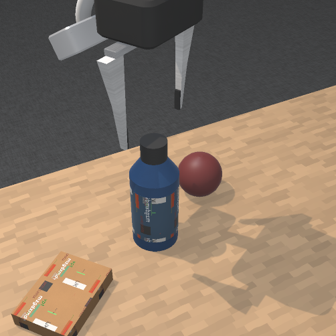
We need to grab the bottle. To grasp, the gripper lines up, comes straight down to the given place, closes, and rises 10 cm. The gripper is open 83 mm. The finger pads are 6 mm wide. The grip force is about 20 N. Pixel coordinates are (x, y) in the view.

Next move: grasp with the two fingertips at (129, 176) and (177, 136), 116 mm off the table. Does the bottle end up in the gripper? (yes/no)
yes
